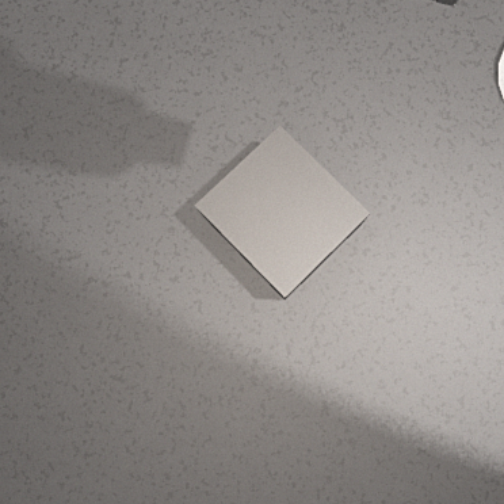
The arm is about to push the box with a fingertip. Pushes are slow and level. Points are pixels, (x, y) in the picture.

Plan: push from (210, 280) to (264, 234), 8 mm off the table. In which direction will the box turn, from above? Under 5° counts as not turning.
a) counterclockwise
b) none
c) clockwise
b
